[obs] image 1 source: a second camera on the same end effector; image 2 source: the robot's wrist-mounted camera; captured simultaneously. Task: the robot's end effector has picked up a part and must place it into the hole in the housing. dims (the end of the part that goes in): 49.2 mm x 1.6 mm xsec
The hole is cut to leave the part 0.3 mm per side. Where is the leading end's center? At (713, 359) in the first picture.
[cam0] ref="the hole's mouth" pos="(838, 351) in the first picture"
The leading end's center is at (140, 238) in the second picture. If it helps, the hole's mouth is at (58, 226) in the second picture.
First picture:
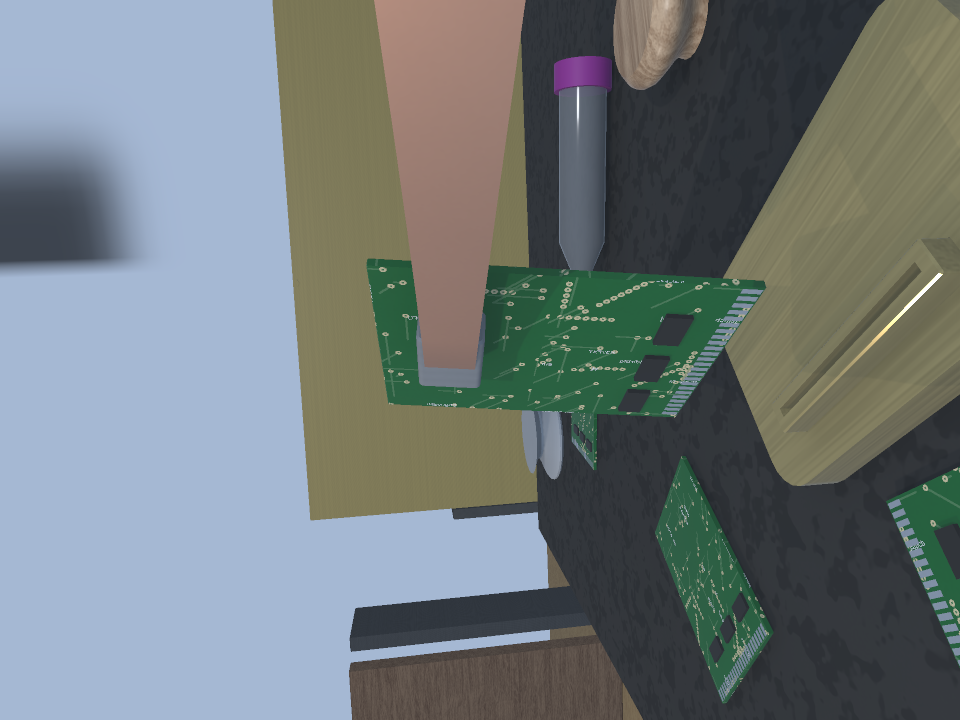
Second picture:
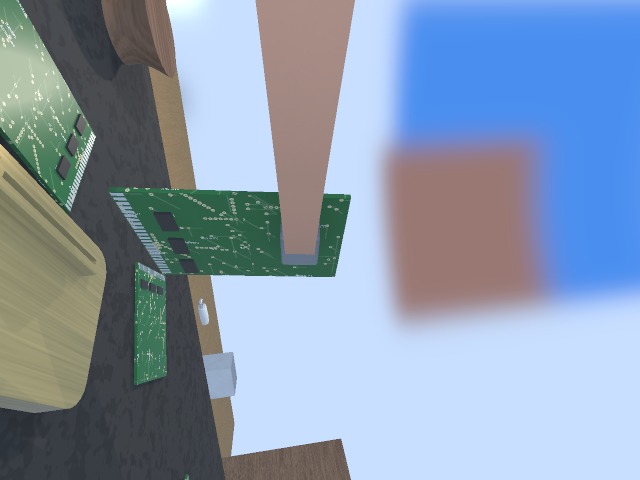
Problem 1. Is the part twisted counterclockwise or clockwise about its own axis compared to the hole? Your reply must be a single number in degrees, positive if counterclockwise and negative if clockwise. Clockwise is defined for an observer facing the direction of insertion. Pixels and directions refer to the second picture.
-2

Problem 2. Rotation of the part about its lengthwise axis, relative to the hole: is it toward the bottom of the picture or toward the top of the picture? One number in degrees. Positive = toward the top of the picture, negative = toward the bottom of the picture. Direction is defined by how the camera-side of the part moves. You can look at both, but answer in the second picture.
+2

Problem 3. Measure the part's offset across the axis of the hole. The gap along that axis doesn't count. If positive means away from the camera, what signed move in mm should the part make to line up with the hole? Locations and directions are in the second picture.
-2.5 mm

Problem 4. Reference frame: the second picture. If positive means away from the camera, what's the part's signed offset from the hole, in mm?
+2.5 mm

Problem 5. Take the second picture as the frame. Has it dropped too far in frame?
Yes

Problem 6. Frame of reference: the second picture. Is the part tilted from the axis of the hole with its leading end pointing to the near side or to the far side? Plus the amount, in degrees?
4° to the far side
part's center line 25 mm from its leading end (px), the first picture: (594, 354)
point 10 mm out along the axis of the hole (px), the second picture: (91, 224)
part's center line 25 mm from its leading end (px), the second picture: (214, 239)
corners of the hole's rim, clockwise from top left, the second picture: (4, 170), (96, 260), (95, 265), (2, 176)
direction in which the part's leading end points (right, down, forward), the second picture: [-1.00, -0.02, -0.06]
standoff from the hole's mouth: 23.6 mm
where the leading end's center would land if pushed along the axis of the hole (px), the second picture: (65, 244)
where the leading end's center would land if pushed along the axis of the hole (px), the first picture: (817, 353)

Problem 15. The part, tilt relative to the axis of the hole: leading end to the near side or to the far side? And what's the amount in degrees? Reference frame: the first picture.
4° to the near side

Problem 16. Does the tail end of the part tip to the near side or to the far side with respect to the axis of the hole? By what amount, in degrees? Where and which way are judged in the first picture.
4° to the far side
